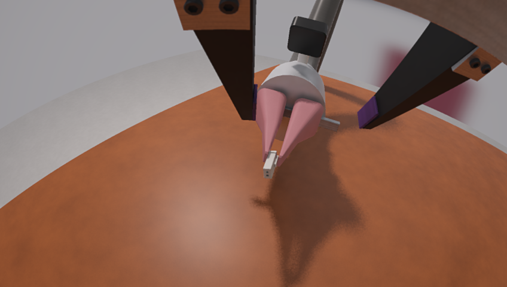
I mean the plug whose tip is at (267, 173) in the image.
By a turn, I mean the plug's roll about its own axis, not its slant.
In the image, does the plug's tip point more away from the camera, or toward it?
toward

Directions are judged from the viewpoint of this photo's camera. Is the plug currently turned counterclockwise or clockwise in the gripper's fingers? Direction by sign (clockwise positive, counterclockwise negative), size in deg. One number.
-17
